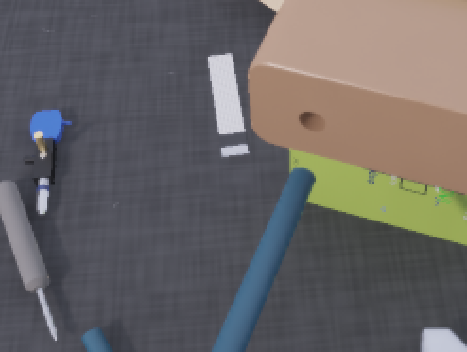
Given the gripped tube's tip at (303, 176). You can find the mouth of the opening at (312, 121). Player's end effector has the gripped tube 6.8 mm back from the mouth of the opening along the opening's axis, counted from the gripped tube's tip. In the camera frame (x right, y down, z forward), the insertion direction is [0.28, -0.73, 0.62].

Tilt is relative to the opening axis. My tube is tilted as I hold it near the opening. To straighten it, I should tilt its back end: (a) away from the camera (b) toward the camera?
a
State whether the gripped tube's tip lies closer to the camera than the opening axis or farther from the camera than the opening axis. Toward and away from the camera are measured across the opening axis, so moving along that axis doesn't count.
Farther
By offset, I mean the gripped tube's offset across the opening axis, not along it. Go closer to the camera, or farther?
Closer.
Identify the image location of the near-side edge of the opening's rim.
(315, 113)
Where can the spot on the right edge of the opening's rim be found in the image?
(325, 127)
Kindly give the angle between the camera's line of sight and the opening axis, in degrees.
53
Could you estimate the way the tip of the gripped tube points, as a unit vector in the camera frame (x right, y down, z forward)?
[0.28, -0.67, 0.68]
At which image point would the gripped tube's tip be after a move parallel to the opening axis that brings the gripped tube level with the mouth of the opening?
(312, 154)
